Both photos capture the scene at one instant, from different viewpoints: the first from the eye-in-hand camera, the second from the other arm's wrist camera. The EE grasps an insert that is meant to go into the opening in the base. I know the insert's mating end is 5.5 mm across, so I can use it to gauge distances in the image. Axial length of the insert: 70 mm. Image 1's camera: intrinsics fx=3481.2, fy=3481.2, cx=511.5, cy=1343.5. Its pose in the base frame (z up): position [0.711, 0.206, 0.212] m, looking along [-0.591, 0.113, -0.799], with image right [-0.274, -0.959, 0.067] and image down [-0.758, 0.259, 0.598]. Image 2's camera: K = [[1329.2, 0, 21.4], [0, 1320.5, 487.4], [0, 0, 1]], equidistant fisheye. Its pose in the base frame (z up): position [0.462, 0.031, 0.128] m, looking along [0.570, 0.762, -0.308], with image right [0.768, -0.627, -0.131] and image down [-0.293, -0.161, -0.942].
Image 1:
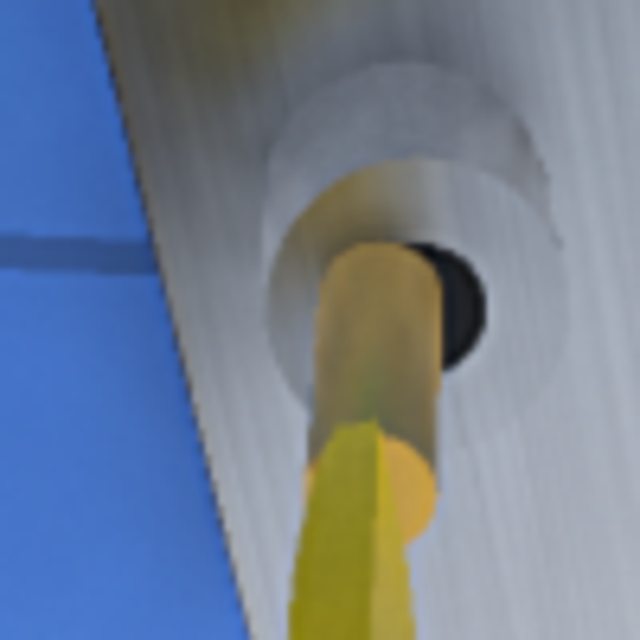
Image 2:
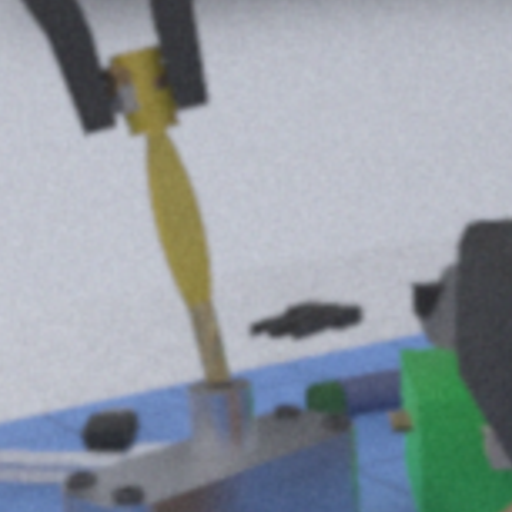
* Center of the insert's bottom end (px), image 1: (381, 296)
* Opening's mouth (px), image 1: (418, 311)
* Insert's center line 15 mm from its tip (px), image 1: (371, 467)
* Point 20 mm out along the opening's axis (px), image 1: (440, 489)
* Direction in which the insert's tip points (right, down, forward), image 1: [0.00, -0.69, 0.72]
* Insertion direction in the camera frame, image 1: [-0.07, -0.60, 0.80]
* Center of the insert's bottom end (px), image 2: (218, 379)
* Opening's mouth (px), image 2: (219, 385)
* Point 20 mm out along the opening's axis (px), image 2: (209, 291)
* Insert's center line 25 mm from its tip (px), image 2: (190, 264)
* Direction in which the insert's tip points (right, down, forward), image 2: [0.27, 0.92, 0.29]
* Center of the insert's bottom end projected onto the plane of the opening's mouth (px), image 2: (218, 382)
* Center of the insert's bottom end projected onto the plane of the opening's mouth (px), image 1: (380, 290)
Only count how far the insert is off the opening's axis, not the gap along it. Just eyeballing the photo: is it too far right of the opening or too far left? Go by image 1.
It's too far left.
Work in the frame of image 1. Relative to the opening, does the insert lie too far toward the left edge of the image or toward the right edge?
It lies too far toward the left edge.
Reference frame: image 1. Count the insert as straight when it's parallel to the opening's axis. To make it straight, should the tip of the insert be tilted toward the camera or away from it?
The tip should be tilted 7° away from the camera.
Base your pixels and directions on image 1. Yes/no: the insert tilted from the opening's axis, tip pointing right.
Yes
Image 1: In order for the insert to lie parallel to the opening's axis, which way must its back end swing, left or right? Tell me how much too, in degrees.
Right, 4 degrees
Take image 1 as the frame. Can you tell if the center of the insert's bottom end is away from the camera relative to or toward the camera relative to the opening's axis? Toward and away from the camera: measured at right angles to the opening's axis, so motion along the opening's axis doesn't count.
Toward
